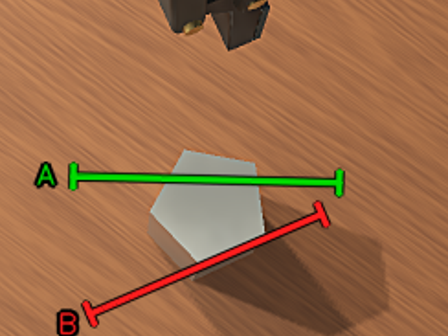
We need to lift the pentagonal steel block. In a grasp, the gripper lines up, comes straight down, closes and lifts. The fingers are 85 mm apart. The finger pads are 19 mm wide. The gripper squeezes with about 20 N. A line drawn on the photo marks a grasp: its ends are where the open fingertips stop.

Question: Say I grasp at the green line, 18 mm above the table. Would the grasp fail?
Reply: No.
